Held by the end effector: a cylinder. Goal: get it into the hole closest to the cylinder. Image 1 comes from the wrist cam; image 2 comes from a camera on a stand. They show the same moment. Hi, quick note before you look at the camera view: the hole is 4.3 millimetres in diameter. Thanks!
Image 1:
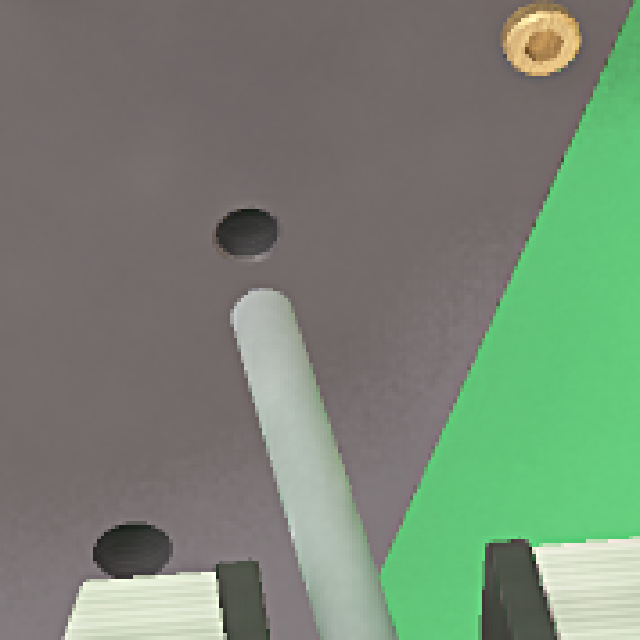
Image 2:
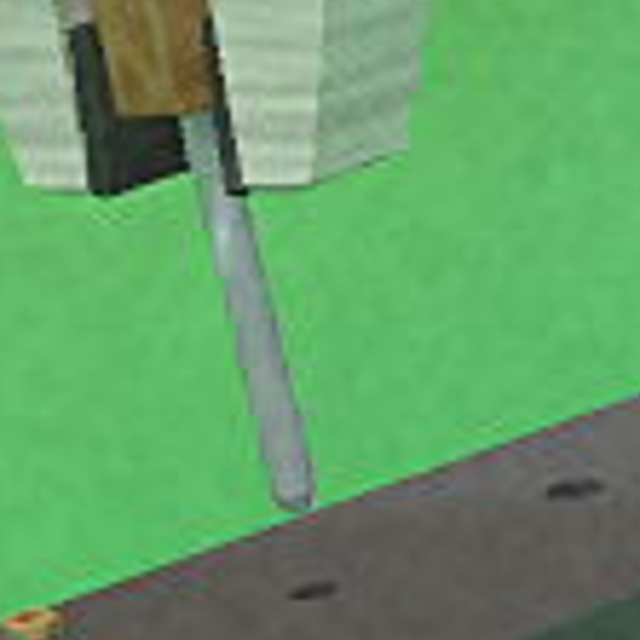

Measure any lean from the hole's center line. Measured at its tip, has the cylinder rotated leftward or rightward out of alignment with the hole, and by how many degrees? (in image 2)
Rightward, 5°
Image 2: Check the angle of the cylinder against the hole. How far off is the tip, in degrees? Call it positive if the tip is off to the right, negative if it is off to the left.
+5°
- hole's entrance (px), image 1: x=248, y=236
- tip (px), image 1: x=255, y=292
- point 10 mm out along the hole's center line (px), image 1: x=265, y=333
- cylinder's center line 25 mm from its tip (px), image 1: x=335, y=560
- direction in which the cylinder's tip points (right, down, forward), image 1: [-0.13, -0.46, 0.88]
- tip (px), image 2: x=300, y=518
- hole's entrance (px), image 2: x=313, y=589
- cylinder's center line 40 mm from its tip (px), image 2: x=190, y=66
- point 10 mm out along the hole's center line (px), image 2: x=295, y=477
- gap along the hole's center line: 6.6 mm
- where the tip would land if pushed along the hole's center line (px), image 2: x=311, y=591
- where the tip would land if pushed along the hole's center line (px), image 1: x=244, y=230
